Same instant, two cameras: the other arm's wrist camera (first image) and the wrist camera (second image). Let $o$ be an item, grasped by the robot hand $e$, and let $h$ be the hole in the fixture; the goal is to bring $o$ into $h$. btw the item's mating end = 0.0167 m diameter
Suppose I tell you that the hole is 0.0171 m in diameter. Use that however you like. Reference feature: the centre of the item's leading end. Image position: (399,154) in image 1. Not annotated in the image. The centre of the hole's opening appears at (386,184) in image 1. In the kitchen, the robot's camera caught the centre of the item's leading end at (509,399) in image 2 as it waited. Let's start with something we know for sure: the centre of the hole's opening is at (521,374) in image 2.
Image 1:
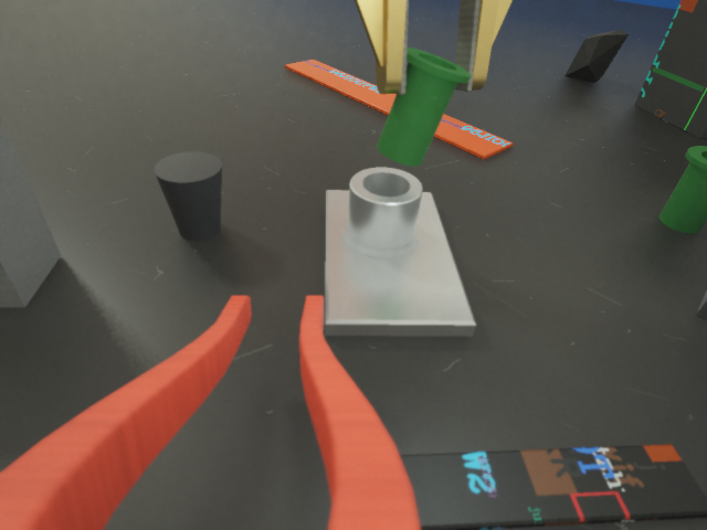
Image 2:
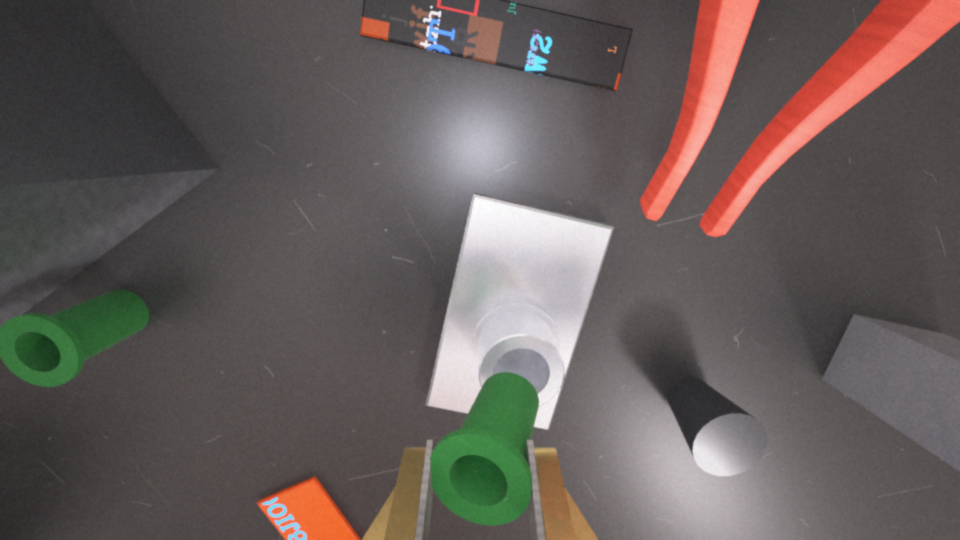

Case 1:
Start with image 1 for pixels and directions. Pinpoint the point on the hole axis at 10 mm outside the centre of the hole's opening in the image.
(389,158)
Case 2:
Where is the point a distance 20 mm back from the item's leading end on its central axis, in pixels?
(422,98)
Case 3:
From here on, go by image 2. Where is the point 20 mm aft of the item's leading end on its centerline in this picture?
(491,445)
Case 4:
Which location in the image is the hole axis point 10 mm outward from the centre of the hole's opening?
(524,392)
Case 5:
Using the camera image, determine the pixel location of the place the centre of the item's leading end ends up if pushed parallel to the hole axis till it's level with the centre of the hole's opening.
(507,380)
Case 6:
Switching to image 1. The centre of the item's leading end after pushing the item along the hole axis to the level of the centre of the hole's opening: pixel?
(395,180)
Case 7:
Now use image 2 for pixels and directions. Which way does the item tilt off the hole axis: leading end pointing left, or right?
right
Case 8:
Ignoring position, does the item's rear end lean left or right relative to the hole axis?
left
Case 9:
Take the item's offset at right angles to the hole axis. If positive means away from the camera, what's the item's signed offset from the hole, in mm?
+1.3 mm
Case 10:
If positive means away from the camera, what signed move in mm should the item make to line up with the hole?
-1.3 mm
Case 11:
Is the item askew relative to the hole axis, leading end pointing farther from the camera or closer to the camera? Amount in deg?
3 degrees farther
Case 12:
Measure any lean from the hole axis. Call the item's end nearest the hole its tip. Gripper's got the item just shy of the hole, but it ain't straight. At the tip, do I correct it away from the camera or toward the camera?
Toward
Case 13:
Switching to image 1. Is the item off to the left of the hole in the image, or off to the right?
It's off to the right.
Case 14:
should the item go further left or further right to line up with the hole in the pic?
further left
